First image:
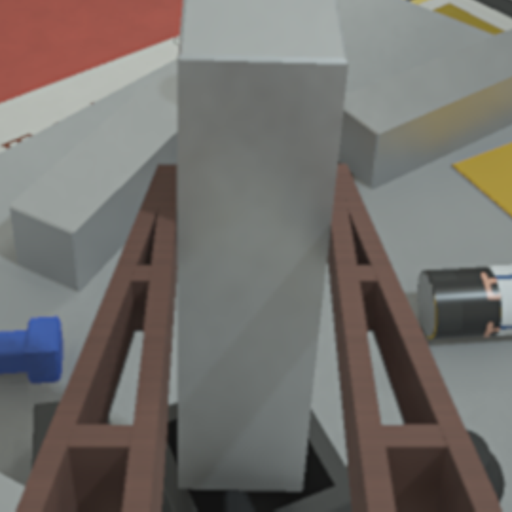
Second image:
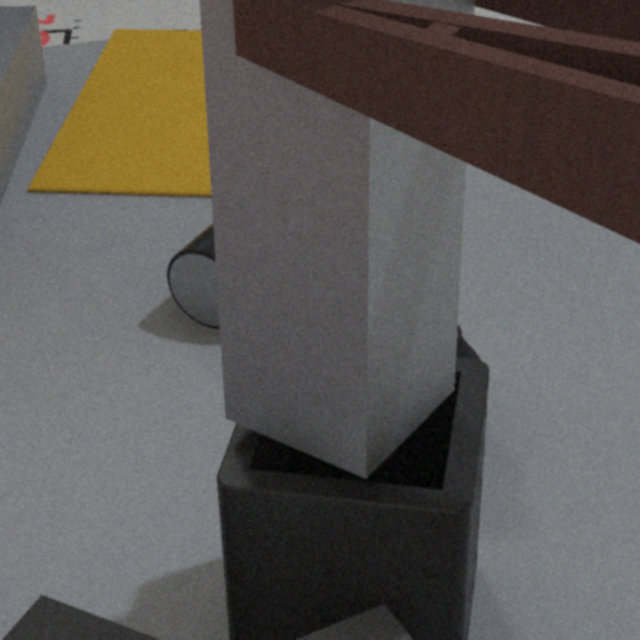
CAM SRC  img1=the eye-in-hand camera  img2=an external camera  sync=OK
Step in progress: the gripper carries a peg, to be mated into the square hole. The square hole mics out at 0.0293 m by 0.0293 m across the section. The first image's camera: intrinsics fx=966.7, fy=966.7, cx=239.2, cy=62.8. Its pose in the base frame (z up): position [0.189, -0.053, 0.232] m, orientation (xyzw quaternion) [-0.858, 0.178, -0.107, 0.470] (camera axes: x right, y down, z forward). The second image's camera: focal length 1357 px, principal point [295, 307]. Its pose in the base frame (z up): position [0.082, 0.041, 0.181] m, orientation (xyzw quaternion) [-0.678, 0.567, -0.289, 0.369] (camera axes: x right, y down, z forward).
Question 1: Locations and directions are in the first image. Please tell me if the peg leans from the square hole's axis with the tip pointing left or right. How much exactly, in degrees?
Left, 1°
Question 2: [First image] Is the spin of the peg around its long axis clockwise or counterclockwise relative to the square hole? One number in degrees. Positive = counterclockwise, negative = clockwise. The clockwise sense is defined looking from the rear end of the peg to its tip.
-24
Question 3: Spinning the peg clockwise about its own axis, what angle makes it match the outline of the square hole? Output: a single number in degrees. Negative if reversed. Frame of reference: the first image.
-24
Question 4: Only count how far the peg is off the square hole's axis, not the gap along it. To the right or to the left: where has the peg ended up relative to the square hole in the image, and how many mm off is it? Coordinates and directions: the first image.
To the left, 1 mm
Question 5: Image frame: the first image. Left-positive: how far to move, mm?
-1 mm
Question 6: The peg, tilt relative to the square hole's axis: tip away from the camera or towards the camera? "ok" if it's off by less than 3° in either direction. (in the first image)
ok
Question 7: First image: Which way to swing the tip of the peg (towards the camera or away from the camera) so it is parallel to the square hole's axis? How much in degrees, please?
0°
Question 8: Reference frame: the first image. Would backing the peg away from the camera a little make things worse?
Yes
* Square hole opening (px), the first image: [245, 454]
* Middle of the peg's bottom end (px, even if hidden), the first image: [239, 438]
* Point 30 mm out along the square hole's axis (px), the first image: [247, 361]
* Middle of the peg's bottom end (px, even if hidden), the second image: [341, 406]
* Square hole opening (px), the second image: [359, 418]
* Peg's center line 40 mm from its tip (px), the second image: [340, 181]
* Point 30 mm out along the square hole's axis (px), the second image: [359, 256]
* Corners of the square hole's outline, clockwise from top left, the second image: [286, 355], [461, 371], [442, 490], [248, 469]
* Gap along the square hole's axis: 2 mm
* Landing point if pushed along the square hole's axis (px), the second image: [341, 416]
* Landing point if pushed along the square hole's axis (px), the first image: [239, 443]
